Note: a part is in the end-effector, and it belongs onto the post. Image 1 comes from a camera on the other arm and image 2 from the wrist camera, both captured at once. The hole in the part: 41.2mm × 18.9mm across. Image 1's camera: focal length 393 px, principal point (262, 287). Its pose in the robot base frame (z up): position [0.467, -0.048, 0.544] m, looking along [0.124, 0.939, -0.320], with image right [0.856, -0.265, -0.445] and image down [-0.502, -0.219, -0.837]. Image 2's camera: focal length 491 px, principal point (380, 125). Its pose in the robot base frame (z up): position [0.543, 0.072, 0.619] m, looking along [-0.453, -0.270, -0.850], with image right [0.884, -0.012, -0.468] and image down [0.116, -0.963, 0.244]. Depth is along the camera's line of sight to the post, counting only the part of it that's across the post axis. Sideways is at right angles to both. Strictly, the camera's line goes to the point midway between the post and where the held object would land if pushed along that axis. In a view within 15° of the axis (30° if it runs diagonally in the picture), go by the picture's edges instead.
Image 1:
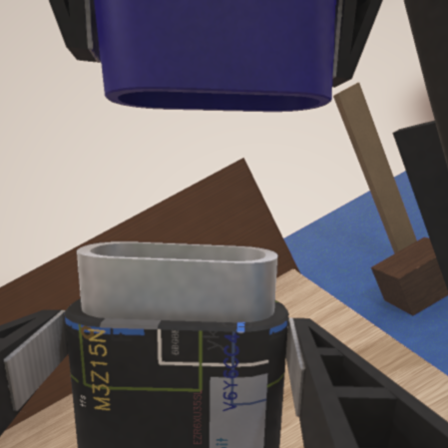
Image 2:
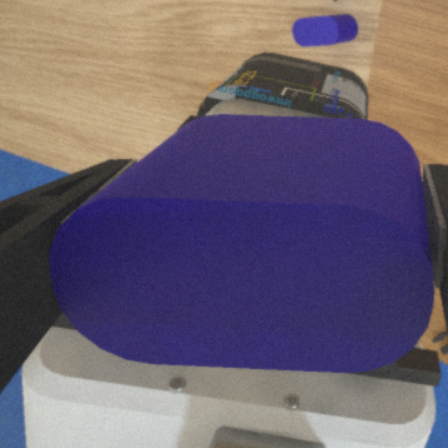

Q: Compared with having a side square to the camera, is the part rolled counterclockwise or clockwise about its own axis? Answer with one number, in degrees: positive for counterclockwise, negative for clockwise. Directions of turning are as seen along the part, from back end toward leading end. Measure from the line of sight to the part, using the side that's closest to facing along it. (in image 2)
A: +24
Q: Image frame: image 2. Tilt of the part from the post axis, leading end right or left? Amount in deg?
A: Right, 3°
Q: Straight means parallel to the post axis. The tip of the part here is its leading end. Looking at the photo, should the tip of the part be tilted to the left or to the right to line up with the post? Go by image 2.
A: To the left.
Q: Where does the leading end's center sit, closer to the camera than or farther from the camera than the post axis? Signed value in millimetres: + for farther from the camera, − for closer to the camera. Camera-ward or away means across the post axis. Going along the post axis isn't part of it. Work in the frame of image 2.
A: -11.0
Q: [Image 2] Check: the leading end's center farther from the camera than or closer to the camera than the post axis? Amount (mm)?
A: Closer, 11.0 mm
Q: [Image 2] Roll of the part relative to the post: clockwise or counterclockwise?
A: Counterclockwise
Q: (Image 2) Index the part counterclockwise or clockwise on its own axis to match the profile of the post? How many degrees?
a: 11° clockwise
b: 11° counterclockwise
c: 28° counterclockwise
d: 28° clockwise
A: a
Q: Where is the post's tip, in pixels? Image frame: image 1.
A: (180, 251)
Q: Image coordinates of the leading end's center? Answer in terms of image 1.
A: (222, 102)
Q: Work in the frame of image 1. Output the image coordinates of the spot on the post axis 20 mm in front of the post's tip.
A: (179, 147)
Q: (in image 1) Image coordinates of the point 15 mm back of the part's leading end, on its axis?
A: (219, 19)
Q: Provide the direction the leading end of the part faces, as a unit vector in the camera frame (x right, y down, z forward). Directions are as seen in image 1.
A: [0.01, 0.96, 0.28]
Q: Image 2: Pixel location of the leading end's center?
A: (293, 178)
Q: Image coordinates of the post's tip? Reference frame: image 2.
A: (274, 156)
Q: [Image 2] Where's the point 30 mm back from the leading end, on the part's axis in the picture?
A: (245, 281)
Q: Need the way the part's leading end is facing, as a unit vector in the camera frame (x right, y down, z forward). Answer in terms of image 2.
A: [0.03, -0.32, 0.95]
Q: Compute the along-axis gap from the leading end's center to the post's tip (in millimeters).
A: 29.8 mm
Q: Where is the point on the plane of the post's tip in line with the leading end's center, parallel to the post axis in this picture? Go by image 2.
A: (311, 124)
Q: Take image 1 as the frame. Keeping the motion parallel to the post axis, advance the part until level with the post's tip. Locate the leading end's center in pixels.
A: (220, 244)
